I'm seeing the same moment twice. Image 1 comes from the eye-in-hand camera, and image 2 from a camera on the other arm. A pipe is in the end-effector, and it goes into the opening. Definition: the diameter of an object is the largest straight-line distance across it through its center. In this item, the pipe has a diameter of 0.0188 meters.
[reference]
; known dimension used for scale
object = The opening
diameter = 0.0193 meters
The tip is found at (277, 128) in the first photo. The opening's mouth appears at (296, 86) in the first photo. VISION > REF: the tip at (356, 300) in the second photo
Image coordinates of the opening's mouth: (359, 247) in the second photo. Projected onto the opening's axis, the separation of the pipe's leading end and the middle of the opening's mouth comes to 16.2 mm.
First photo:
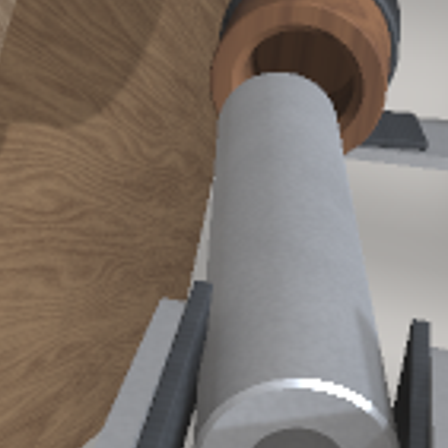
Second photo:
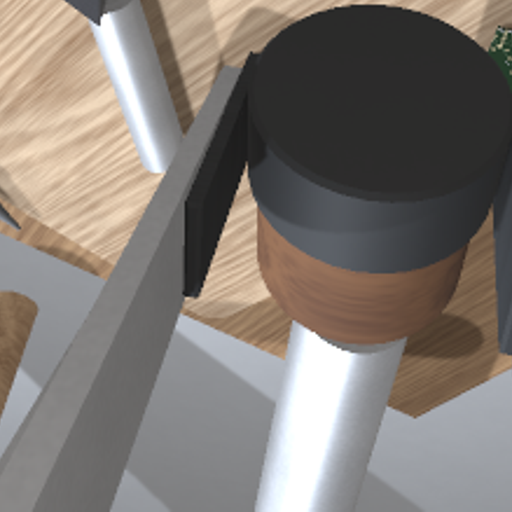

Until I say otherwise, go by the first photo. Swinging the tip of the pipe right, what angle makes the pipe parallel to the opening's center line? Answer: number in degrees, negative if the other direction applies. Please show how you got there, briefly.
Tip at (277, 128)
50 mm back along its center line: (286, 283)
If it were straight, that would be at (226, 300)
The difference has a component of 52.2 px right
At about 8.49 px/mm, that's 52.2 / 8.49 = 6.1 mm
Its tail end leans asin(6.1 / 50) = 7° that way, so its tip points left
Answer: 7

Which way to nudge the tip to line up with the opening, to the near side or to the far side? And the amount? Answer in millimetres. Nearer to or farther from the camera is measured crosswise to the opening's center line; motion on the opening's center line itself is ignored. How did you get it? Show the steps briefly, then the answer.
The first photo: tip at (277, 128), opening at (296, 86)
The second photo: tip at (356, 300), opening at (359, 247)
Let g be the gap along the axis, d the offset away from the first photo's camera, and s the offset to the right in the first photo
s ≈ -1.1 mm
In the first photo it looks 7.2 mm out along the axis: 0.39 g + 0.92 d + 0.01 s = 7.2
In the second photo it looks 8.1 mm out along the axis: 0.56 g - 0.1 d + 0.82 s = 8.1
Solving: g = 16.2 mm, d = 1.0 mm
Answer: 1.0 mm to the near side

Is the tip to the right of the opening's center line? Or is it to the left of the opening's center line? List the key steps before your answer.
Tip at (277, 128), opening at (296, 86)
Gap along the axis ≈ 16.2 mm
Pushed straight in, it lands at (289, 89)
Its miss has a component of 6.7 px left
Scale that way ≈ 5.89 px/mm
Offset = 6.7 / 5.89 = 1.1 mm
Answer: left

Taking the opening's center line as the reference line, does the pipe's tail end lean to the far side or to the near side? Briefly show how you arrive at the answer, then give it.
Tip at (277, 128)
50 mm back along its center line: (286, 283)
If it were straight, that would be at (226, 300)
The difference has a component of 29.9 px to the near side
At about 7.1 px/mm, that's 29.9 / 7.1 = 4.2 mm
Its tail end leans asin(4.2 / 50) = 5° that way, so its tip points to the far side
Answer: near side
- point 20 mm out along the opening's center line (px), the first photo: (283, 135)
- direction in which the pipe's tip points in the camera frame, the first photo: [0.02, -0.36, 0.93]
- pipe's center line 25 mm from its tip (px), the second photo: (332, 394)
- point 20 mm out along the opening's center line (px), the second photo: (348, 319)
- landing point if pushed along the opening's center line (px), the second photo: (365, 240)
